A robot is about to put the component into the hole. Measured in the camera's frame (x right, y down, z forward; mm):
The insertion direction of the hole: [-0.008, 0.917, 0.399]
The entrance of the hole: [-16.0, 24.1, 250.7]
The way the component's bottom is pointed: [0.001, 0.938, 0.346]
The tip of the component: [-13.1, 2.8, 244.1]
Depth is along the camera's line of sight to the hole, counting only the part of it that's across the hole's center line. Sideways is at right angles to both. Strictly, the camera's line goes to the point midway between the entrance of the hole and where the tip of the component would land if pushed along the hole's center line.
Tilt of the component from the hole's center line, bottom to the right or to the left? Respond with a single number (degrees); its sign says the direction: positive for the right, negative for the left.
0

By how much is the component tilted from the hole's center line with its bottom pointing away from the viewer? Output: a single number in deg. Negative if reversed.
-3

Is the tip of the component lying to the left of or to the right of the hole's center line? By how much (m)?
0.003 m right

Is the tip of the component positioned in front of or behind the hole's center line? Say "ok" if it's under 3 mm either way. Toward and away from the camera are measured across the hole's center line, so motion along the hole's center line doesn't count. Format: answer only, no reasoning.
ok
